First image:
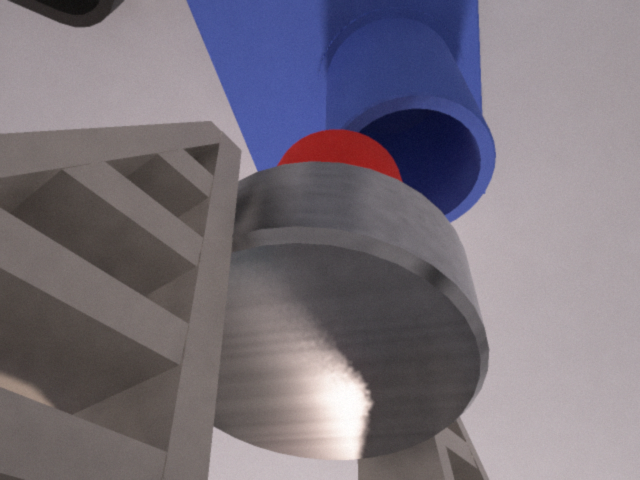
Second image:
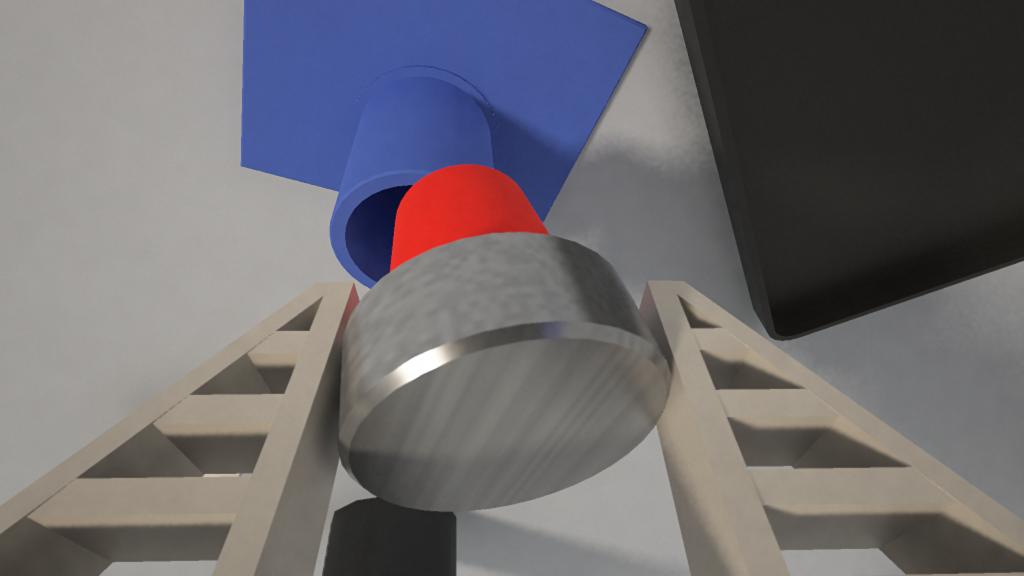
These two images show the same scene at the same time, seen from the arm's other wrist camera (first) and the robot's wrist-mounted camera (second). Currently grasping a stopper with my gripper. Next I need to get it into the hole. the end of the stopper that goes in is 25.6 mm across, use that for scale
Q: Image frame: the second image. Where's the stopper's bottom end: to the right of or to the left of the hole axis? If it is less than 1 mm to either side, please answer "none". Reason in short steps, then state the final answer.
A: Tip at [464, 224], hole at [417, 244]
Gap along the axis ≈ 7.3 mm
Pushed straight in, it lands at [463, 198]
Its miss has a component of 44.1 px to the right
Scale that way ≈ 5.66 px/mm
Offset = 44.1 / 5.66 = 7.8 mm
=> Right
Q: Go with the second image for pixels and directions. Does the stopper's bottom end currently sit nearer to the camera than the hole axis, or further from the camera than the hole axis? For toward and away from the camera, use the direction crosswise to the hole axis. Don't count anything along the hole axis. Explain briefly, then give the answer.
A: The second image: tip at [464, 224], hole at [417, 244]
The first image: tip at [337, 189], hole at [408, 173]
Let g be the gap along the axis, d the offset away from the second image's camera, and s the offset to the right in the second image
s ≈ 7.8 mm
In the second image it looks -4.0 mm out along the axis: 0.64 g + 0.76 d - 0.05 s = -4.0
In the first image it looks -12.3 mm across the axis (right is positive): 0.98 d - 0.21 s = -12.3
Solving: g = 7.3 mm, d = -10.9 mm
=> Nearer
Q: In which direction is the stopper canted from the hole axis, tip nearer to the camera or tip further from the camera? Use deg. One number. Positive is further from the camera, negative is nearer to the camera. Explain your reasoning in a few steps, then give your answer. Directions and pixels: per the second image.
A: Tip at [464, 224]
30 mm back along its center line: [499, 375]
If it were straight, that would be at [467, 379]
The difference has a component of 2.6 px nearer to the camera
At about 4.96 px/mm, that's 2.6 / 4.96 = 0.5 mm
Its tail end leans asin(0.5 / 30) = 1° that way, so its tip points further from the camera
=> 1
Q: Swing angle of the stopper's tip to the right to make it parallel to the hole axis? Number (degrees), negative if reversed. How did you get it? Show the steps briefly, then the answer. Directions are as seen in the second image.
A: Tip at [464, 224]
30 mm back along its center line: [499, 375]
If it were straight, that would be at [467, 379]
The difference has a component of 31.9 px to the right
At about 8.4 px/mm, that's 31.9 / 8.4 = 3.8 mm
Its tail end leans asin(3.8 / 30) = 7° that way, so its tip points to the left
=> 7
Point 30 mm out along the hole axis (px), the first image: [435, 296]
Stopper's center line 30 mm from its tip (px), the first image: [320, 313]
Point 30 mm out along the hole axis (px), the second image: [406, 380]
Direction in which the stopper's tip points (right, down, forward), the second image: [-0.21, -0.69, 0.69]
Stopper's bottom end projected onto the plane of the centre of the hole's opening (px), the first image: [337, 165]
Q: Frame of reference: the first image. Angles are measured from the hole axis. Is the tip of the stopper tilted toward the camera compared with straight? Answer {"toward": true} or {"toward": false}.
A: {"toward": false}
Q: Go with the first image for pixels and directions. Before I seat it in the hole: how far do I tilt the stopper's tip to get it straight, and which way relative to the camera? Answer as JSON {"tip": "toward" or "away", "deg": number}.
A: {"tip": "toward", "deg": 7}
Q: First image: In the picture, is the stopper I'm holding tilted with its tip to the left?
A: No
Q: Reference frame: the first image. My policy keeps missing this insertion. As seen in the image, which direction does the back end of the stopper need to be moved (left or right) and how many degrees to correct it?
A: Right, 3 degrees
